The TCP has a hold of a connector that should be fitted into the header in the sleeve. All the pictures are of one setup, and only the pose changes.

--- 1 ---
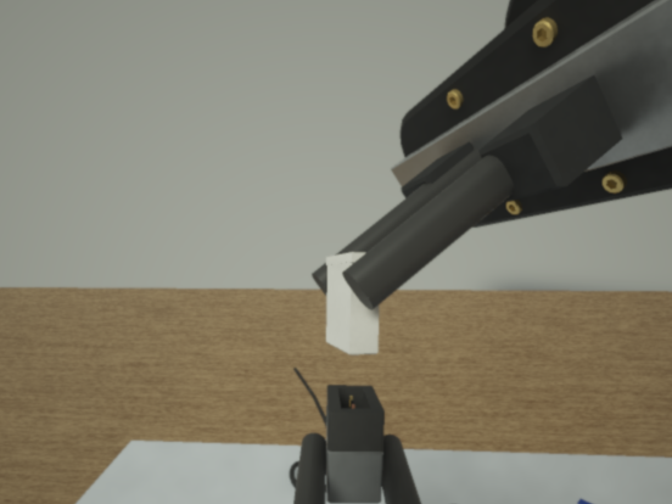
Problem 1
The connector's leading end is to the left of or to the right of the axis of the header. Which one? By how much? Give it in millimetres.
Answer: 1.1 mm left

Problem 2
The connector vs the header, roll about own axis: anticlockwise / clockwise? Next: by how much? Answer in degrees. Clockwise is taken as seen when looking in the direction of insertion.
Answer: 14° anticlockwise

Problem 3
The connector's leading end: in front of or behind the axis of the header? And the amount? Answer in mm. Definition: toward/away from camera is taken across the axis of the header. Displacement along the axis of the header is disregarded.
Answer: 8.7 mm in front

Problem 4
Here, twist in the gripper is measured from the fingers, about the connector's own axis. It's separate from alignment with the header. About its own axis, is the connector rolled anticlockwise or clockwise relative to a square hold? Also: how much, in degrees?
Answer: 0°

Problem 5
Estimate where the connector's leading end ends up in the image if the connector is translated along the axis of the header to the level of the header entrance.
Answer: (348,406)

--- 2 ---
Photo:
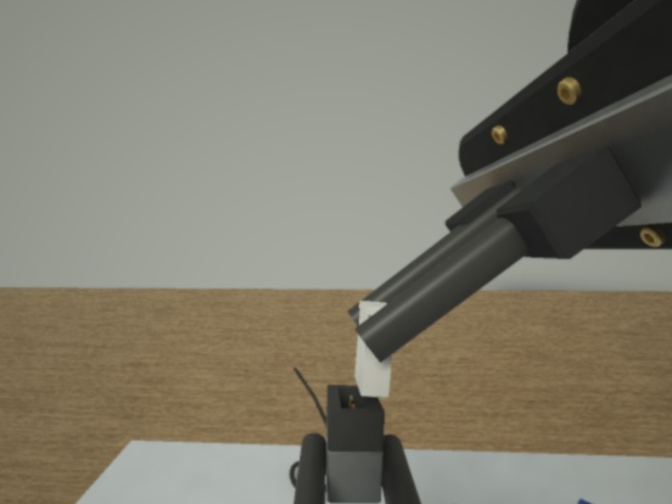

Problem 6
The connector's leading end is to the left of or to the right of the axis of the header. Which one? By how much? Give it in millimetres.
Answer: 4.5 mm right

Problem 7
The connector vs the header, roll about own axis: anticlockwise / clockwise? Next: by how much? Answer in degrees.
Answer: 0°

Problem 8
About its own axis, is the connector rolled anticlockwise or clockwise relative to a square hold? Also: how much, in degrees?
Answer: 0°

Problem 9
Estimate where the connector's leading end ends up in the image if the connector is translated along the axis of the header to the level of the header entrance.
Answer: (369,397)

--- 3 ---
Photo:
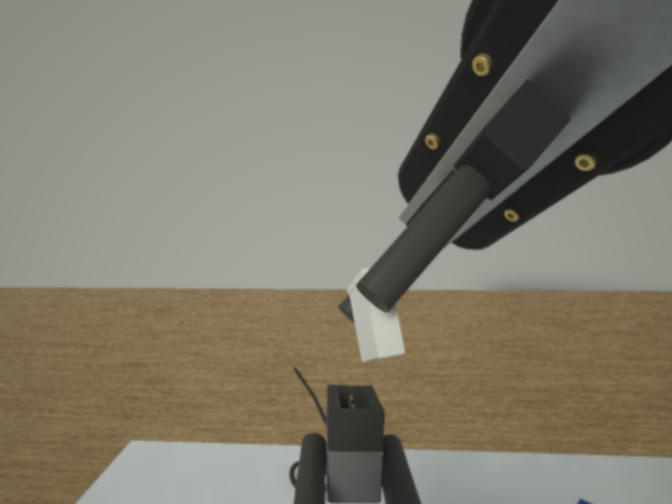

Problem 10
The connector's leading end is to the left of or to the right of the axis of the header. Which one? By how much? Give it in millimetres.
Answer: 7.4 mm right

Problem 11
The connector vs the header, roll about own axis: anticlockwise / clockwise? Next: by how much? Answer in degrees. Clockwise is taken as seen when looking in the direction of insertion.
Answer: 7° anticlockwise

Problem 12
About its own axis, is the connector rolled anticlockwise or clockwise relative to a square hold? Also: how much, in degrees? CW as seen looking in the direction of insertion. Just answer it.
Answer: 0°

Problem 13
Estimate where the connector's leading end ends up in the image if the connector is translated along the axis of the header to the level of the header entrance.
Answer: (380,397)
